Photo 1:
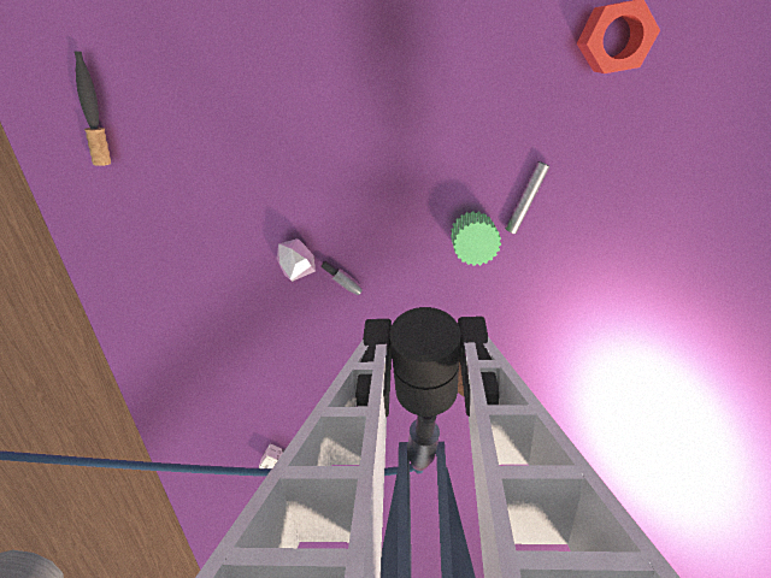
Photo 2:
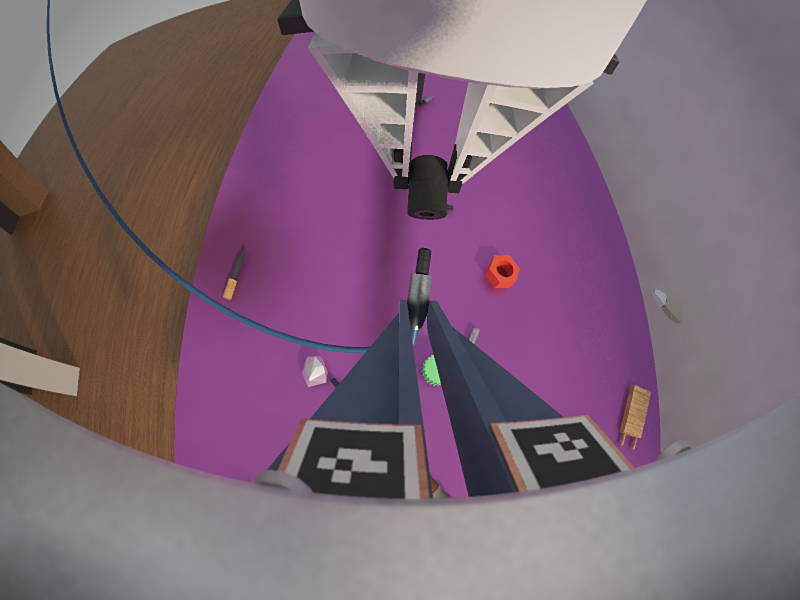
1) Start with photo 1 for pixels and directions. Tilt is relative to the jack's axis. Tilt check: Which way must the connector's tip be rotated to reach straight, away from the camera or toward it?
The tip must be rotated 1.9° away from the camera.
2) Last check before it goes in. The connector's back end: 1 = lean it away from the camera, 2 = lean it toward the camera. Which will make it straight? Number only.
2
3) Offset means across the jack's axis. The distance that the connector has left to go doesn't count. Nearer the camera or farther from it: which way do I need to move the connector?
Nearer the camera.
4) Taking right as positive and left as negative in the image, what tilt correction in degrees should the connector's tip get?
-5.0°
